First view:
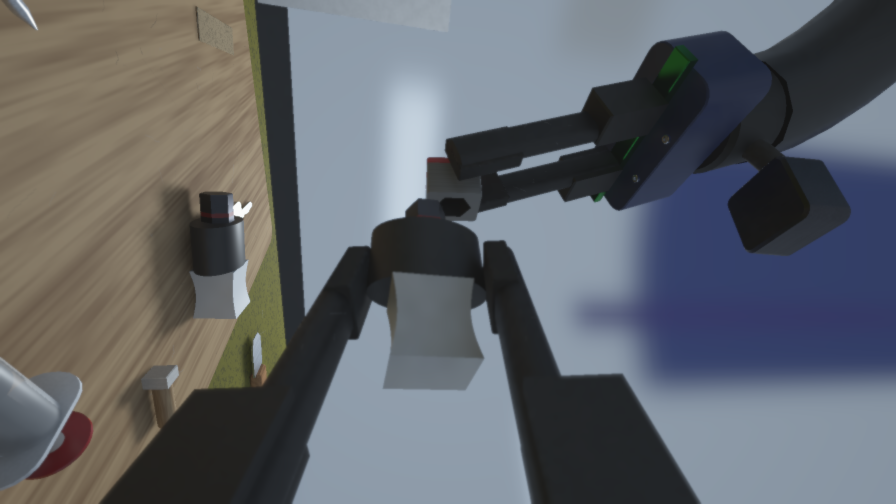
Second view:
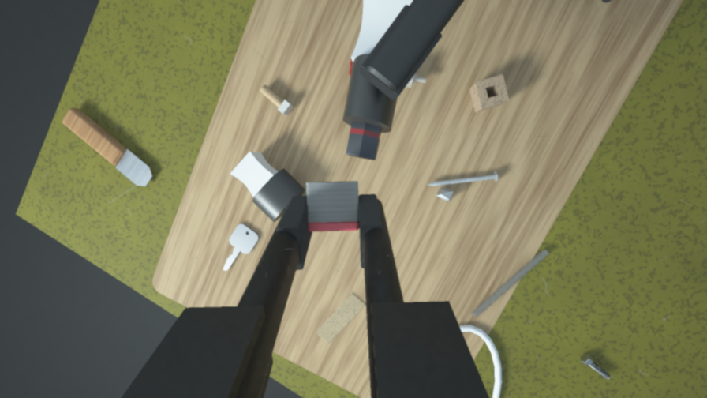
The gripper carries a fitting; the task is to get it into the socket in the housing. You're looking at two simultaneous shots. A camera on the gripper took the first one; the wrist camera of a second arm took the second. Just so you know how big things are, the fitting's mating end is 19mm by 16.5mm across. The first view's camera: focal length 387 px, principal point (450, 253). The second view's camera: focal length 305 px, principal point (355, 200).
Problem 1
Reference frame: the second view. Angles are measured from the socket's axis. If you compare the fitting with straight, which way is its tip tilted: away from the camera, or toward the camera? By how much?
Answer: Away from the camera, 2 degrees
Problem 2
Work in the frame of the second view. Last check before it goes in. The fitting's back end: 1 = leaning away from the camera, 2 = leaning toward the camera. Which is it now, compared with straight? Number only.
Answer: 2
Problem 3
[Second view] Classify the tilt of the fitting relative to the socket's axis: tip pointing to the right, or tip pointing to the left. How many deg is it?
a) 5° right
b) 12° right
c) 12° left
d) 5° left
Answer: c
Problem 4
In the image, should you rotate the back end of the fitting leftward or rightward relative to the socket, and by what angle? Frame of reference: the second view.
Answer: Leftward, 12°
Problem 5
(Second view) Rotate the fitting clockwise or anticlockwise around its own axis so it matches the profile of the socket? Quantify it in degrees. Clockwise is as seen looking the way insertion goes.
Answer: 8° anticlockwise
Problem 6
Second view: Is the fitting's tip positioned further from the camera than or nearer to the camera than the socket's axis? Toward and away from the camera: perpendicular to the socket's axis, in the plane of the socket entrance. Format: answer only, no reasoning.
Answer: Further
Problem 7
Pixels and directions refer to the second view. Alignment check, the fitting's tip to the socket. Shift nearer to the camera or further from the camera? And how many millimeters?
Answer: 14.4 mm nearer
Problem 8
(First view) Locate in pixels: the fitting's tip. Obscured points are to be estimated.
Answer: (425, 211)
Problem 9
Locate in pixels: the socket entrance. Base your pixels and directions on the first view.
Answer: (452, 207)
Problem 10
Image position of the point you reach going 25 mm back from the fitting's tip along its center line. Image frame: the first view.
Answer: (426, 250)
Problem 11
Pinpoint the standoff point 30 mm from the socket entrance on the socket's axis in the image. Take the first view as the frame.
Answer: (454, 257)
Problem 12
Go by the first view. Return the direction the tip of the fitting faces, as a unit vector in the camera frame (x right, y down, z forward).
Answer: [-0.07, -0.75, 0.66]
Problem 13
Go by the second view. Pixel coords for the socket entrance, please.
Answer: (334, 181)
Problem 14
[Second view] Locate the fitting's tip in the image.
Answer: (361, 157)
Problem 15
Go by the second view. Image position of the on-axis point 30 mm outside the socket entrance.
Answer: (332, 123)
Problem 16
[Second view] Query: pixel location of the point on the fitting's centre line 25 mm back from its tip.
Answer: (369, 113)
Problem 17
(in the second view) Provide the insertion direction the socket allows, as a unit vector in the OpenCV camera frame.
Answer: [0.03, 1.00, 0.08]
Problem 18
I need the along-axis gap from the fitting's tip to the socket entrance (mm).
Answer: 13.2
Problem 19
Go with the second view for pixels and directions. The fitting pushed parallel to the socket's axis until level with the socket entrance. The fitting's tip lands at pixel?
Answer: (361, 180)
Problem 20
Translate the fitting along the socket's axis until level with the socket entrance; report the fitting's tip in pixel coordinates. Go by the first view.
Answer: (425, 189)
